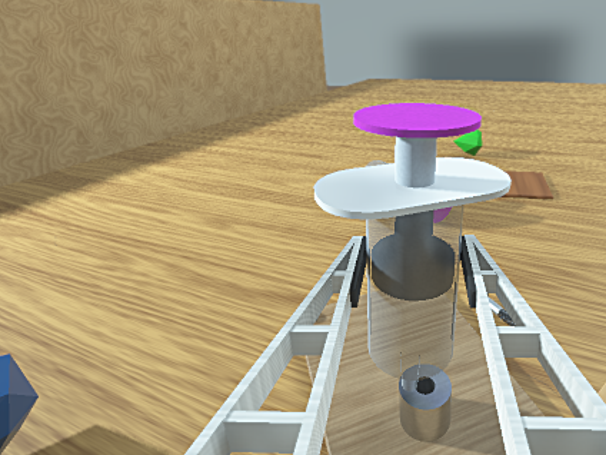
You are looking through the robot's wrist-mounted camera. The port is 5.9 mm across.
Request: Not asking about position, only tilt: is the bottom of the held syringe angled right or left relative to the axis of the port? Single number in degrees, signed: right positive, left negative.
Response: -2
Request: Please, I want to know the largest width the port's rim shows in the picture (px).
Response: 21
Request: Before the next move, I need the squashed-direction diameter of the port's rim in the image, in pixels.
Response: 18
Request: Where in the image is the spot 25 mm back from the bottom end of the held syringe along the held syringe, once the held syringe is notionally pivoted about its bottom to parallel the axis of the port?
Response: x=407, y=310
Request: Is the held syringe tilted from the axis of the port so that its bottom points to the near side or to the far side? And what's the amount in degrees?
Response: 0°
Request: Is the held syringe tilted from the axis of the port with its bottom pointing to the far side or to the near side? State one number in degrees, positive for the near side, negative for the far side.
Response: 0
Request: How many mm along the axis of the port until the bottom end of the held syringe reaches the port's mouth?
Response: 3 mm
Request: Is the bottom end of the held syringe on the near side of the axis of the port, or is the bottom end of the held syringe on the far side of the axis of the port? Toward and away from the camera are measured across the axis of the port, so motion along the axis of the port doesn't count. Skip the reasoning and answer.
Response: near side
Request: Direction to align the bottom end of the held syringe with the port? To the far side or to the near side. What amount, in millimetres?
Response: 2 mm to the far side
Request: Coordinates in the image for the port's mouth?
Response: x=424, y=385
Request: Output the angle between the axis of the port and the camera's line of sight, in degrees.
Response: 41
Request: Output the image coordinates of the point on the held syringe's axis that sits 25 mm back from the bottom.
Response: x=411, y=309
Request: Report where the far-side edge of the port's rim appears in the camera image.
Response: x=424, y=376
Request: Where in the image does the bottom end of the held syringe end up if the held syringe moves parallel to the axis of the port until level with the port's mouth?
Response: x=409, y=391
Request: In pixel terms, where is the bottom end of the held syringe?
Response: x=409, y=384
